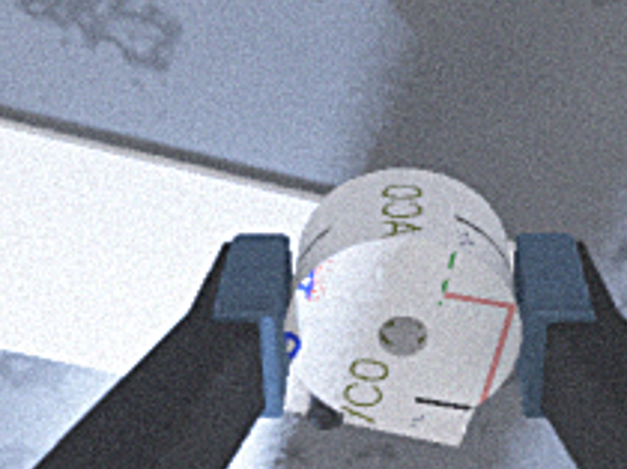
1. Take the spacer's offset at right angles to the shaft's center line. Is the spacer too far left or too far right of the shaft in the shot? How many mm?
Right, 11.0 mm
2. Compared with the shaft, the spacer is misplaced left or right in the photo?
Right
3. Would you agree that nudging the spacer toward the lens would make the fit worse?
Yes
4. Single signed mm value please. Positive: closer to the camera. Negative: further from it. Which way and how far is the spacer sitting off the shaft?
35.0
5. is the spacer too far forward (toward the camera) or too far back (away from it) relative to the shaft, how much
too far forward, 35.0 mm
